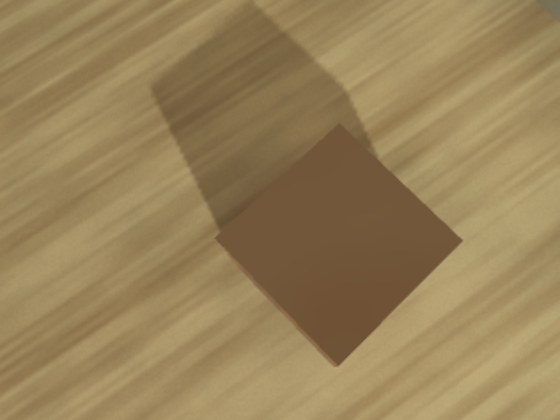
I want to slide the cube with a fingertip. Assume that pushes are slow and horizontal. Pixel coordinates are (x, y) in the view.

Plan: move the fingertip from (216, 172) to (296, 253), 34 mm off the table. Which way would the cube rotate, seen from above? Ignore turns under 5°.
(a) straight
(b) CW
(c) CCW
c
